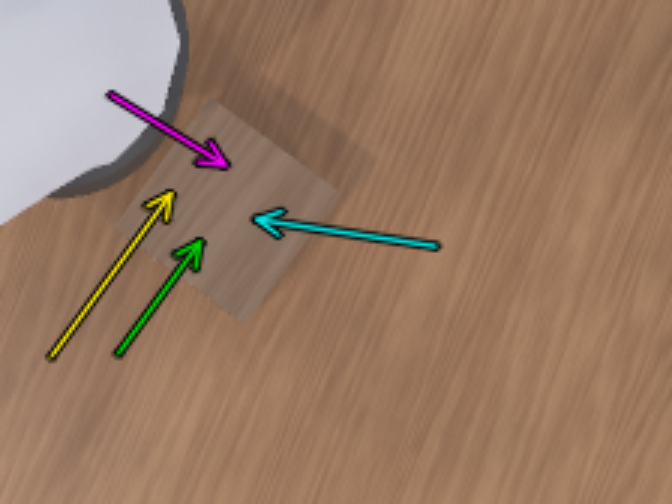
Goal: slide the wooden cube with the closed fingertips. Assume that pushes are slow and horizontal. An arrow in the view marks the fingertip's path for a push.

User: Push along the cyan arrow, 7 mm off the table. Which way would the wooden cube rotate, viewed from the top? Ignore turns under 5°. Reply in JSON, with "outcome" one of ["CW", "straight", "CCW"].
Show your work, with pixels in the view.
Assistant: The push goes from [436, 246] to [257, 219].
In the view, it goes mostly left.
The center of mass is at [224, 212].
The push's line passes through the center of mass.
Pushing left, through the center of mass, slides it with almost no turn.
Answer: {"outcome": "straight"}
